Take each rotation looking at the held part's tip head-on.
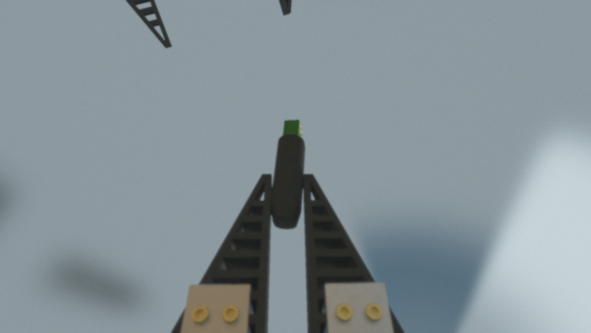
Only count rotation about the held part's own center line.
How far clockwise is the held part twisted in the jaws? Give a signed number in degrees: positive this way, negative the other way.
+9
